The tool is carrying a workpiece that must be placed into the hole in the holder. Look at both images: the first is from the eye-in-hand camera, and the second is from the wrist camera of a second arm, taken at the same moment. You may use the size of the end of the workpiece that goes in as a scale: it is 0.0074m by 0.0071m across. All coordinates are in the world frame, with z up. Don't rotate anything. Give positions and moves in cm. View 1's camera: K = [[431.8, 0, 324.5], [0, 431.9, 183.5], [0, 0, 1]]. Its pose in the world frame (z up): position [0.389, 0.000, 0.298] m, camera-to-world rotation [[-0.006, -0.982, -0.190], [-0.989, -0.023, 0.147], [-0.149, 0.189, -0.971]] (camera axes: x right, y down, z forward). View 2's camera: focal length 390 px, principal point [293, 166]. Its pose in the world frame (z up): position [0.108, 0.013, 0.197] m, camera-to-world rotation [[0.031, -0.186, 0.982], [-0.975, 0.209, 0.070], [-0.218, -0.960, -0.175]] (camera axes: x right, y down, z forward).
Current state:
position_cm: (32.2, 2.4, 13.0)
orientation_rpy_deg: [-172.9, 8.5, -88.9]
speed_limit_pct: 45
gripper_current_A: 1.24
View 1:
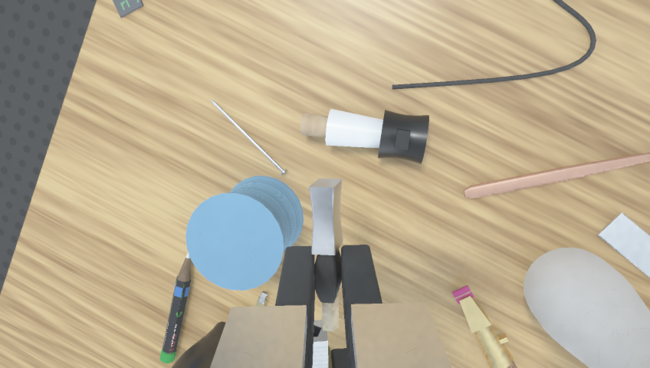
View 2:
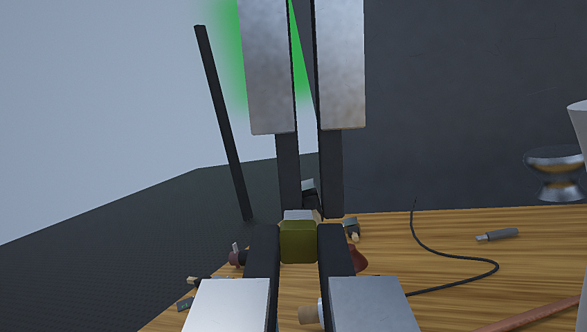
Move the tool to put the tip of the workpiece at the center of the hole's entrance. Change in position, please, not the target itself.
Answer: (-0.1, 0.8, 0.2)
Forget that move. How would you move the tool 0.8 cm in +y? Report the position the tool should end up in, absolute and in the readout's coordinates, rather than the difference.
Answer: (32.2, 3.2, 13.0)
